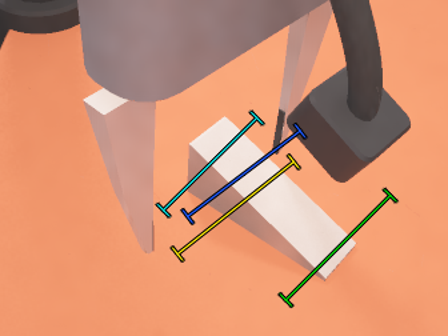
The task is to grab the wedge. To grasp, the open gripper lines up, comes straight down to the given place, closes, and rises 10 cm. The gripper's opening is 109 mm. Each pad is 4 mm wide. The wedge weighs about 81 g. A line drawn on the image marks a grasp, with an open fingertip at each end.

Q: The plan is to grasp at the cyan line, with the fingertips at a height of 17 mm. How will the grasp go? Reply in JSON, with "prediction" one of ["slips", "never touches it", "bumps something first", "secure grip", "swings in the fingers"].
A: {"prediction": "secure grip"}
